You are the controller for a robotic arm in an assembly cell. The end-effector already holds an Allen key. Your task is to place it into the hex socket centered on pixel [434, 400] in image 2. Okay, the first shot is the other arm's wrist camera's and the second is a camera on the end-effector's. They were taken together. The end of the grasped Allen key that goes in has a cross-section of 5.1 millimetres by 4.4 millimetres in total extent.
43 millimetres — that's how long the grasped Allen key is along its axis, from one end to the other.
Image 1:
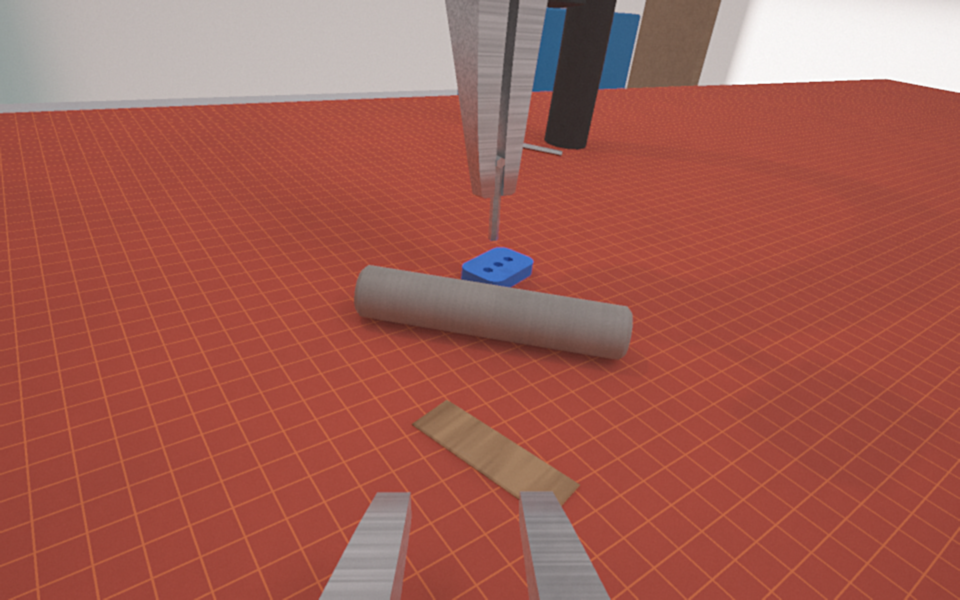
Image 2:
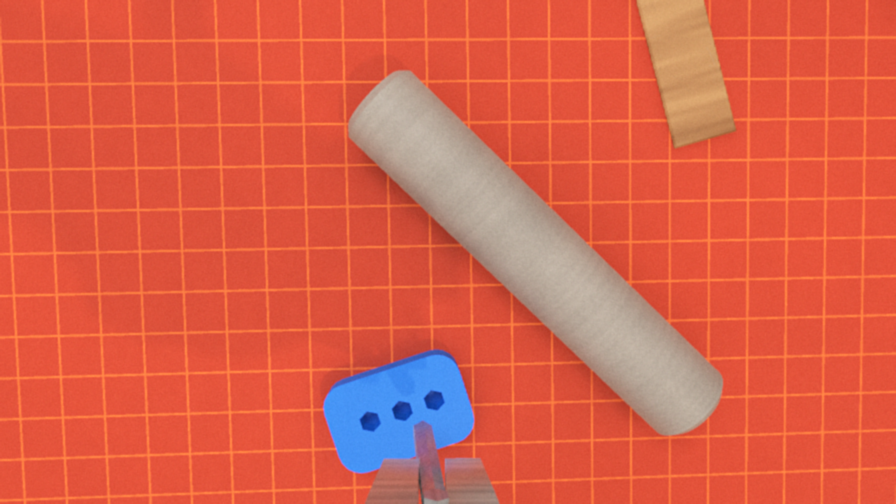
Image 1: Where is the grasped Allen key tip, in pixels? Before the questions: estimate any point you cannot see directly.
[493, 239]

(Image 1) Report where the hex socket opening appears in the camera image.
[488, 269]

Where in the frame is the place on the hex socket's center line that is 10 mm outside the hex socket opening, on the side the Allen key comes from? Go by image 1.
[490, 252]

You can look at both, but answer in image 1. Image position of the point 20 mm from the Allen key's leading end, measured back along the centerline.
[495, 202]

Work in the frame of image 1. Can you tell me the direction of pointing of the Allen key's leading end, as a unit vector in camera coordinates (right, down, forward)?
[-0.04, 0.85, 0.52]

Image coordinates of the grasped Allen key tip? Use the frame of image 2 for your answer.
[422, 430]

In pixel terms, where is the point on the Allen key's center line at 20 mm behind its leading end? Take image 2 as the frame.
[427, 463]

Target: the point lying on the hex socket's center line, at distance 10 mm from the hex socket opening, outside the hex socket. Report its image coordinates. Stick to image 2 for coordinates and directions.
[435, 411]

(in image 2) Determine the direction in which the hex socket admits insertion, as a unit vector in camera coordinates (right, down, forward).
[-0.04, -0.05, 1.00]

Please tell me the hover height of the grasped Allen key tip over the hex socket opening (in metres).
0.015

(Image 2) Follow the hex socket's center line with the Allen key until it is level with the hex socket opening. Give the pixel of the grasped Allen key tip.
[422, 411]

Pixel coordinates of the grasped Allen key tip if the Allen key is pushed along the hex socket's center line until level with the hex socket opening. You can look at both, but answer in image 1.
[489, 266]

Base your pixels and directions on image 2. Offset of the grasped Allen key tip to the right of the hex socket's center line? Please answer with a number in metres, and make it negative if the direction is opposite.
-0.003

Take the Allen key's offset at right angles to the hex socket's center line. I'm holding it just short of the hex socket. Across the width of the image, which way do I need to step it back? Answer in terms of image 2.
To the right.

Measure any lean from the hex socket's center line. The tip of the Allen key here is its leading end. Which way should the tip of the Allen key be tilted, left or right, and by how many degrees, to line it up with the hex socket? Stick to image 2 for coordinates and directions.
Right, 3 degrees

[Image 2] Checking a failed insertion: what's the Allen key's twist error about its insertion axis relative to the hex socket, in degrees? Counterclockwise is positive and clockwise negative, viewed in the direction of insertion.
-21°

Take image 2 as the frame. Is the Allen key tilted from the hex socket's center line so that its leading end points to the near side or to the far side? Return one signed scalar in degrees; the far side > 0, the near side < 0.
-1

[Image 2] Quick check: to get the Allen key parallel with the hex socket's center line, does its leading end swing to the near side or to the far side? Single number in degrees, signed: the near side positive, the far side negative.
-1

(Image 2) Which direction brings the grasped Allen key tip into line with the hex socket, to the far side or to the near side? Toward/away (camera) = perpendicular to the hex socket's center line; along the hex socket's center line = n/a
Near side

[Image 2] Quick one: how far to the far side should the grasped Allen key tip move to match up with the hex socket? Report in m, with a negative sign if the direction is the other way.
-0.003
